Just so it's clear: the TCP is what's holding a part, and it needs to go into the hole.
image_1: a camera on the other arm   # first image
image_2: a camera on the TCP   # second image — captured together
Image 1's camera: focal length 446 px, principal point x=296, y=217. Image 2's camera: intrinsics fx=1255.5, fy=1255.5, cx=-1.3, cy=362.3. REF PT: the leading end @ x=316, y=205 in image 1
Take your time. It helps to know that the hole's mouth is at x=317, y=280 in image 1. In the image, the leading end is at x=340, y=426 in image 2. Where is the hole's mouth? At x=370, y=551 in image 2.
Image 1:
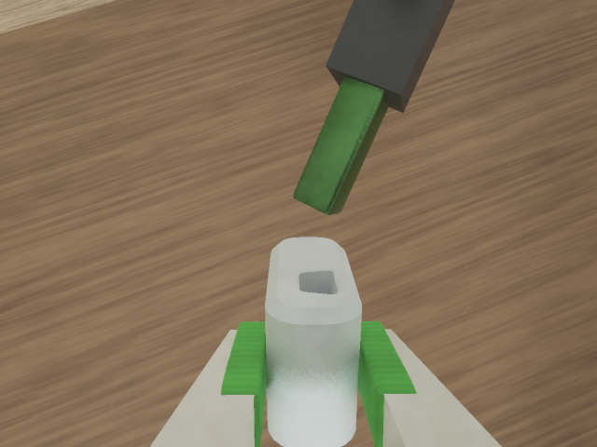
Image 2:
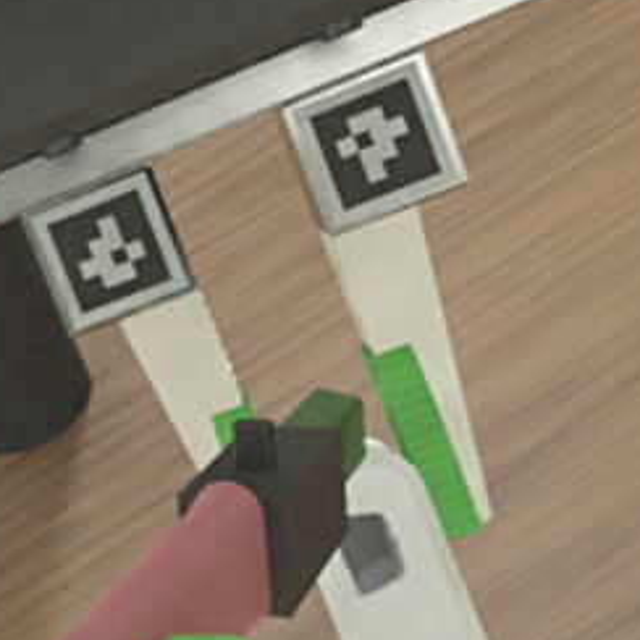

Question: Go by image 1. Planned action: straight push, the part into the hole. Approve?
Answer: No. Swing the part's rear end 22.8° left and 10.0° closer to the camera, pivoting on its leading end. Roll it 18.8° counterclockwise, as seen from its rear end. Shift the part 16.4 mm farther from the camera. Then push it straight in.
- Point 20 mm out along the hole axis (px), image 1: x=319, y=165
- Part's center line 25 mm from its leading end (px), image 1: x=402, y=11
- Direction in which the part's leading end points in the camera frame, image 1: [-0.40, 0.91, 0.14]
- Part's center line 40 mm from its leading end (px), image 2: x=205, y=589
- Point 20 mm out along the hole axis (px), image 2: x=388, y=581
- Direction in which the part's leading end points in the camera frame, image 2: [0.49, -0.28, 0.83]
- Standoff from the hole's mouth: 18.1 mm
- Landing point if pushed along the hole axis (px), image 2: x=329, y=417
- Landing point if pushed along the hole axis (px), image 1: x=314, y=332
